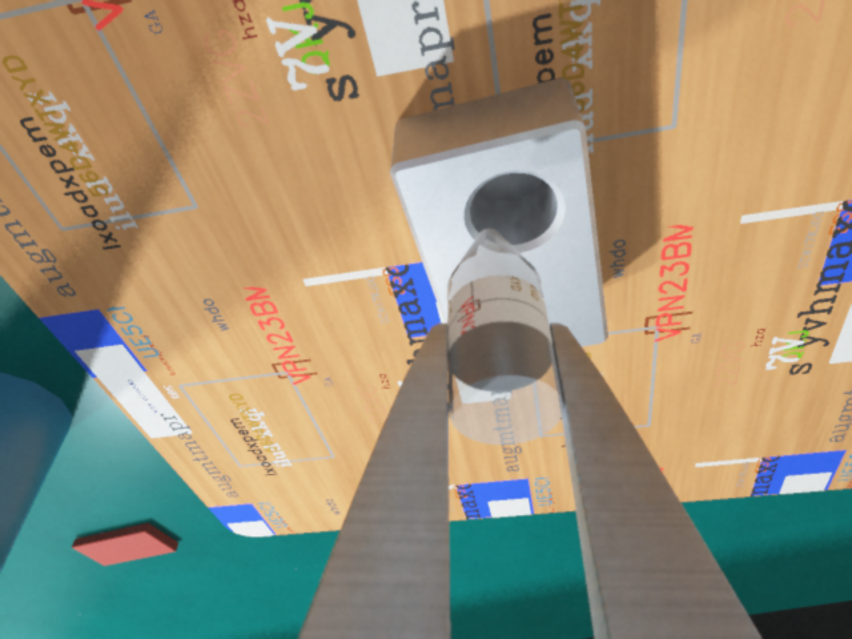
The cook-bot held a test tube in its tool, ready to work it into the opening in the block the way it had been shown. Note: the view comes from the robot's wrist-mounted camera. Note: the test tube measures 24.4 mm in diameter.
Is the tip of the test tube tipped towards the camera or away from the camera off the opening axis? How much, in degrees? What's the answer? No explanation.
0°

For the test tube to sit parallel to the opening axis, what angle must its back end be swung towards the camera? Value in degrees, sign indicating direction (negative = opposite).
0

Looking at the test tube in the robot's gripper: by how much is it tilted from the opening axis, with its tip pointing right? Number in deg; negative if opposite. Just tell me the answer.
0

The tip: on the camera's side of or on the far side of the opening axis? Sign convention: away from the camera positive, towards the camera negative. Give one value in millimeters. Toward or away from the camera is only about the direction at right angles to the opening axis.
-8.2

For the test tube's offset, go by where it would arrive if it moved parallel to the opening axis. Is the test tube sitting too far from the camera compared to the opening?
No
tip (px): [488, 237]
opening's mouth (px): [514, 214]
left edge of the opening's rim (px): [470, 220]
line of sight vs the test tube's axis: 37°
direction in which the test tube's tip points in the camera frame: [0.01, -0.70, 0.71]
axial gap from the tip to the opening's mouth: 20.4 mm
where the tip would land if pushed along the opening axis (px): [485, 196]
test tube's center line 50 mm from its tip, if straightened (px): [500, 372]
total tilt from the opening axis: 1°
